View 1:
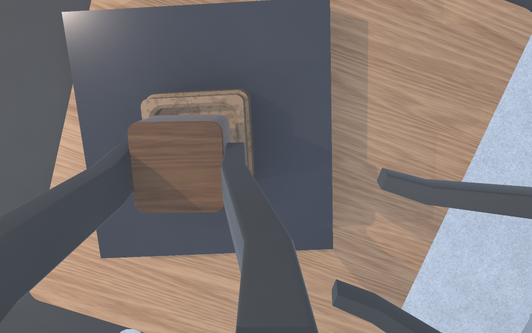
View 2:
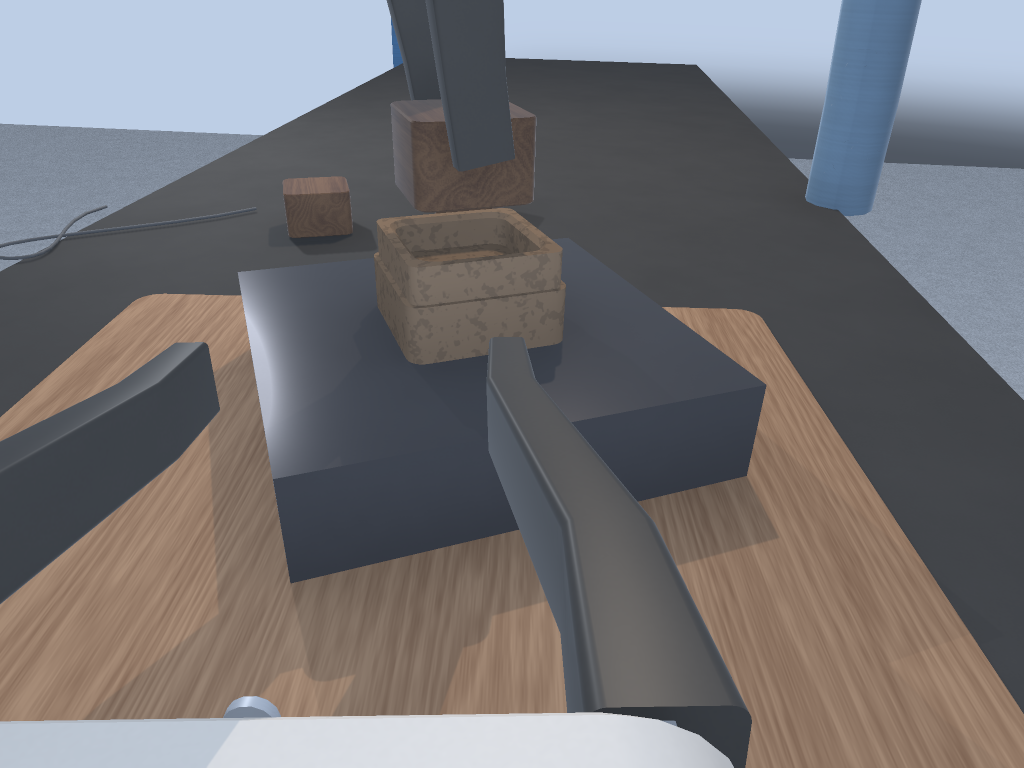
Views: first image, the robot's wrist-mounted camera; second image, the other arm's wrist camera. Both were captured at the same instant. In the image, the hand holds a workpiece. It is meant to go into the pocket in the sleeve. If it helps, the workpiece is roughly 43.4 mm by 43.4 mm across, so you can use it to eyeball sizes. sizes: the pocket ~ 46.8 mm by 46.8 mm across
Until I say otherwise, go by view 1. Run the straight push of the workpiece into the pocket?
No. Twist the workpiece 2.0 degrees counterclockwise, as seen from its tail end. Then slide it straight in.
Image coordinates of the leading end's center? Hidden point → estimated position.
(190, 155)
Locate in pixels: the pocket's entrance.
(195, 148)
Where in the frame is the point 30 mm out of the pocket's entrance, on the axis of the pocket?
(184, 158)
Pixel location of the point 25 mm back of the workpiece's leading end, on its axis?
(179, 166)
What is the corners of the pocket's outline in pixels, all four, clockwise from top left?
(150, 109), (233, 104), (239, 185), (159, 188)
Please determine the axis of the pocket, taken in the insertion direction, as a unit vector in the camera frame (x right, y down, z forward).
[0.02, -0.23, 0.97]
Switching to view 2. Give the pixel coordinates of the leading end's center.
(462, 192)
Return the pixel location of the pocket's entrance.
(465, 234)
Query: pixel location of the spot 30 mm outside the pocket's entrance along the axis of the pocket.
(465, 153)
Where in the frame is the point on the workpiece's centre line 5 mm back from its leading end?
(462, 179)
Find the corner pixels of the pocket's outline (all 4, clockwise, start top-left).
(391, 221), (502, 211), (546, 247), (421, 261)
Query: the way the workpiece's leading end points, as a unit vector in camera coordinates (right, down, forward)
[-0.02, 0.87, 0.49]
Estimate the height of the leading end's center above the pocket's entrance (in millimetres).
16.0 mm
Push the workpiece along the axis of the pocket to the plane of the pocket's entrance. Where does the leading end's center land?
(462, 234)
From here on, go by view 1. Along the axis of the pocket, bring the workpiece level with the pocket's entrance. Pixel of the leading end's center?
(196, 150)
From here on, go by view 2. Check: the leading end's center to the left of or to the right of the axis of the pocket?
left
